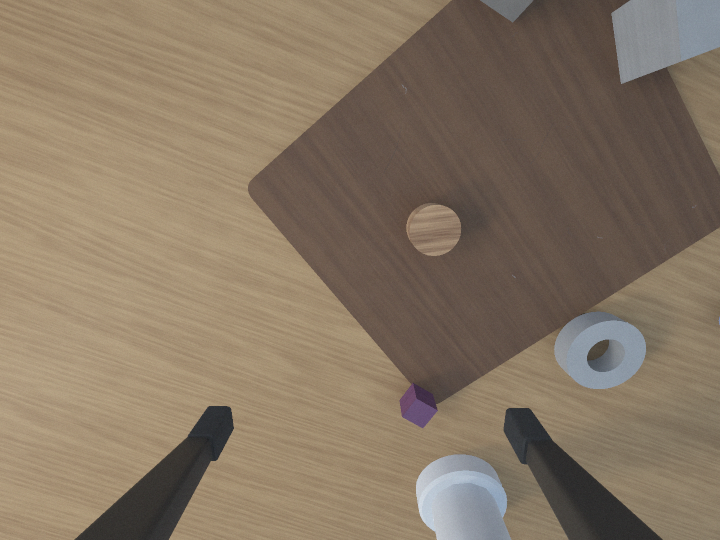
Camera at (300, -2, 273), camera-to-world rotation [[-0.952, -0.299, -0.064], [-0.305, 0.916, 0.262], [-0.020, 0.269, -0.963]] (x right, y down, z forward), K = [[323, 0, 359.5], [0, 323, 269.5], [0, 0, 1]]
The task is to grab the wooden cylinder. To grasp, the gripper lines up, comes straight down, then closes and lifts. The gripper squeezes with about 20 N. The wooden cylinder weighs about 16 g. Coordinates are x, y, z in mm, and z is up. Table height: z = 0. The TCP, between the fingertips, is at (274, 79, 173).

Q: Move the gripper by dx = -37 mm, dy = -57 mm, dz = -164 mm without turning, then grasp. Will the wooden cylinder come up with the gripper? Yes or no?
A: Yes

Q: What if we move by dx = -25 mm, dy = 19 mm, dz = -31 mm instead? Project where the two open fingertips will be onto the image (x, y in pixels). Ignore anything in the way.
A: (300, 416) and (508, 418)

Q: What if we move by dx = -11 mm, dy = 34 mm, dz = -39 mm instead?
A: (270, 421) and (464, 423)

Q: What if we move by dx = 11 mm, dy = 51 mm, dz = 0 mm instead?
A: (182, 509) and (426, 513)

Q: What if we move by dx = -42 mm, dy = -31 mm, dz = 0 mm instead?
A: (365, 381) and (652, 382)
